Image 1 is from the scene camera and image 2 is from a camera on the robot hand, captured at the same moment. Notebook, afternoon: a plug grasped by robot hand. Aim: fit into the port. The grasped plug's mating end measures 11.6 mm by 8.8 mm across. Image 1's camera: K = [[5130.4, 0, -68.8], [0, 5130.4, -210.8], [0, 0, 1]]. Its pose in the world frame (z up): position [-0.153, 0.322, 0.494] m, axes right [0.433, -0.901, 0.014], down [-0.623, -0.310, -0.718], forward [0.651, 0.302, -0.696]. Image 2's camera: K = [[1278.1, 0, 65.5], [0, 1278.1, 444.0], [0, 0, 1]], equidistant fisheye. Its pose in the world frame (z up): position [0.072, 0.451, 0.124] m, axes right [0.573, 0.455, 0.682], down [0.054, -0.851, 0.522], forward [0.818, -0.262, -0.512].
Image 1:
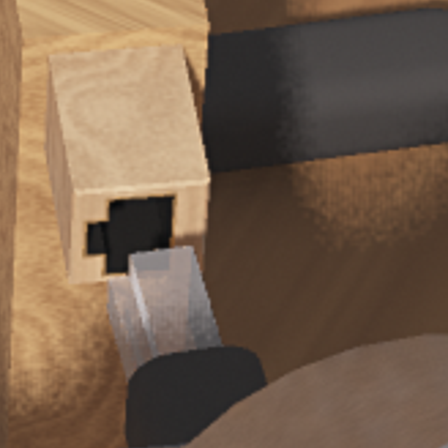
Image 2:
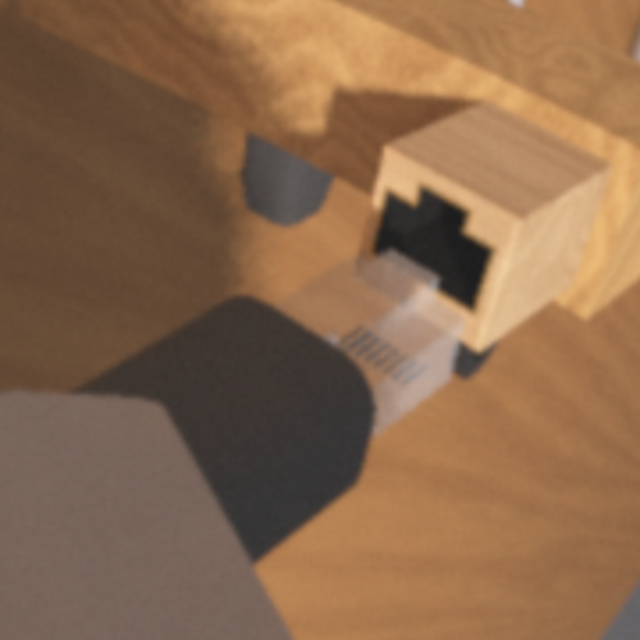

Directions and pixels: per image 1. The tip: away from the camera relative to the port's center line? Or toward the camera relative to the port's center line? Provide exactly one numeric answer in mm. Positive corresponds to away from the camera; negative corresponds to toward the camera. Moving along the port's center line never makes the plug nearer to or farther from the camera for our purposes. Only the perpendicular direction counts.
-4.2
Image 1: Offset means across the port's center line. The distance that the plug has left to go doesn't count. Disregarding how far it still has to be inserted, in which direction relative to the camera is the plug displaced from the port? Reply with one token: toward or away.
toward
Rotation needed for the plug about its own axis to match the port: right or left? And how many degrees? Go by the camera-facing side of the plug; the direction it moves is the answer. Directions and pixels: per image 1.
0°
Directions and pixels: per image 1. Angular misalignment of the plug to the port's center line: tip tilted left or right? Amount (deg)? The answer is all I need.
left, 4°
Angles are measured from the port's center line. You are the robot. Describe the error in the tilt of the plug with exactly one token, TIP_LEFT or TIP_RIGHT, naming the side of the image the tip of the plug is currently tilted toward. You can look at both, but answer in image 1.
TIP_LEFT
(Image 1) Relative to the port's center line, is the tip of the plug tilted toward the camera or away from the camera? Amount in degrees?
toward, 1°
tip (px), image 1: [158, 284]
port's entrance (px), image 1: [139, 234]
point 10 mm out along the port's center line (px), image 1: [153, 306]
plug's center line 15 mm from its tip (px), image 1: [191, 395]
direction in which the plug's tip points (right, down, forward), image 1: [-0.19, -0.69, 0.70]
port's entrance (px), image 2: [430, 250]
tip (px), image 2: [404, 314]
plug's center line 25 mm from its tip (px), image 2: [207, 451]
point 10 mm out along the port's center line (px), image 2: [369, 285]
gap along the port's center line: 10.6 mm
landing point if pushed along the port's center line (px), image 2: [467, 274]
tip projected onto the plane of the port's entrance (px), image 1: [143, 208]
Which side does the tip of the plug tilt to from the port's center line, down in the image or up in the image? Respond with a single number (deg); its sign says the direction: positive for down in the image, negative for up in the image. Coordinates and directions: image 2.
-2
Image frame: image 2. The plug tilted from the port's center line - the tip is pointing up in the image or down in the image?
up
